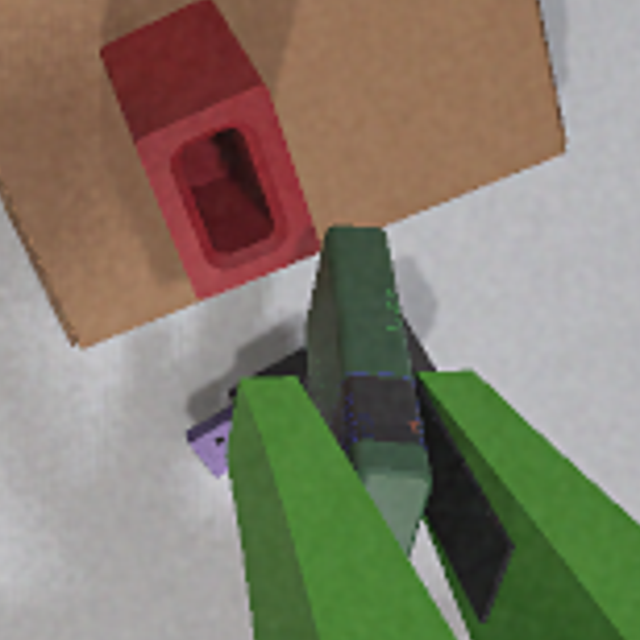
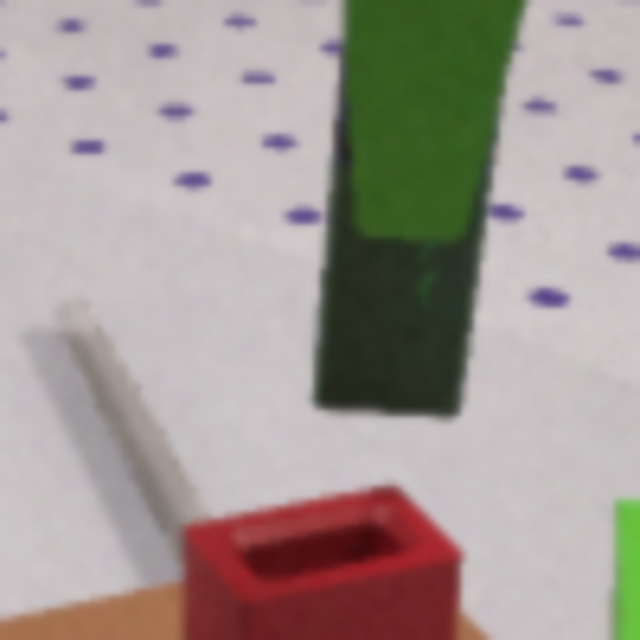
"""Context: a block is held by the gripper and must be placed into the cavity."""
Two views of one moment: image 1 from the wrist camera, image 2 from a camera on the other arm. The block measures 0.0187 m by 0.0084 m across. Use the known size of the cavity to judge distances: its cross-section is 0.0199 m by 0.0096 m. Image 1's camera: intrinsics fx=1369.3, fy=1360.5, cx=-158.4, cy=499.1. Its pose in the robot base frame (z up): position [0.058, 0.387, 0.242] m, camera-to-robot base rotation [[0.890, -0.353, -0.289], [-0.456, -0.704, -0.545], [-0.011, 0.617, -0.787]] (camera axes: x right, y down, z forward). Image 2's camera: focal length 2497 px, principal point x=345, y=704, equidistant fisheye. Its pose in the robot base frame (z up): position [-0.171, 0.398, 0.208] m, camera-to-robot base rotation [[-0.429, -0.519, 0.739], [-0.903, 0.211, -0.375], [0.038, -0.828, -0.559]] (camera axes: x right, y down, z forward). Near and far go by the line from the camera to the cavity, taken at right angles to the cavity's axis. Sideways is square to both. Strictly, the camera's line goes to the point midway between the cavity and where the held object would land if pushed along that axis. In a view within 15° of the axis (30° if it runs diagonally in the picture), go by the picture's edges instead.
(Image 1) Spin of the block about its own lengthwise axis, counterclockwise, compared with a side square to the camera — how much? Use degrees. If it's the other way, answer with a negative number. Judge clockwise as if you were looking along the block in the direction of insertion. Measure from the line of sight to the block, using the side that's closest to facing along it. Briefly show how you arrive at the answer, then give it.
Across its tip, its midline runs from x=317, y=280 to x=371, y=284
Square to the camera, that would run from x=317, y=286 to x=372, y=277
So it's rolled about 16° clockwise
Final answer: -16
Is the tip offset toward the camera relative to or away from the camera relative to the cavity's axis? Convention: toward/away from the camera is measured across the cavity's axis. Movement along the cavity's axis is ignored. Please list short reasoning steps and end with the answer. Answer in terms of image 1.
Image 1: tip at x=344, y=282, cavity at x=230, y=198
Image 2: tip at x=386, y=396, cavity at x=322, y=540
Let g be the gap along the axis, d the offset away from image 1's camera, and s the offset to the right in image 1
s ≈ 8.5 mm
In image 1 it looks 18.2 mm out along the axis: 0.49 g + 0.87 d - 0.03 s = 18.2
In image 2 it looks 18.4 mm out along the axis: 0.86 g + 0.27 d + 0.42 s = 18.4
Solving: g = 12.9 mm, d = 14.0 mm
Final answer: away
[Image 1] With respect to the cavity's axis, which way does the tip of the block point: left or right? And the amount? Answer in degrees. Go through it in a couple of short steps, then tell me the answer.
Tip at x=344, y=282
30 mm back along its center line: x=360, y=403
If it were straight, that would be at x=410, y=397
The difference has a component of 47.1 px left
At about 8.43 px/mm, that's 47.1 / 8.43 = 5.6 mm
Its tail end leans asin(5.6 / 30) = 11° that way, so its tip points right
Final answer: 11 degrees right
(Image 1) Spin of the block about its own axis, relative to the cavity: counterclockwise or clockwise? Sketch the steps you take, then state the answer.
Across its tip, its midline runs from x=317, y=280 to x=371, y=284
Matched to the cavity, that would run from x=318, y=289 to x=371, y=274
So it's rolled about 25° clockwise
Final answer: clockwise
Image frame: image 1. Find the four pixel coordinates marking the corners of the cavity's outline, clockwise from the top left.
x=177, y=155, x=242, y=127, x=281, y=239, x=219, y=264
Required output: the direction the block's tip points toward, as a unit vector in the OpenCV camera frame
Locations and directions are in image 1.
[0.21, -0.64, 0.74]
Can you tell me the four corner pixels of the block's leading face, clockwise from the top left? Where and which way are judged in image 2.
x=316, y=373, x=455, y=382, x=457, y=419, x=315, y=410
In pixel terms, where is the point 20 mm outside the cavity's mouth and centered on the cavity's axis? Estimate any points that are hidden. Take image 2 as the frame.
x=328, y=395
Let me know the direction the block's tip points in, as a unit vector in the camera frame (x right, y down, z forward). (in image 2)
[-0.08, 0.70, 0.71]
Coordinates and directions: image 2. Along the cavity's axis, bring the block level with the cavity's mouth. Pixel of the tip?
x=381, y=484
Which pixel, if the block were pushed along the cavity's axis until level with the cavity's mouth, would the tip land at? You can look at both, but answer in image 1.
x=321, y=241
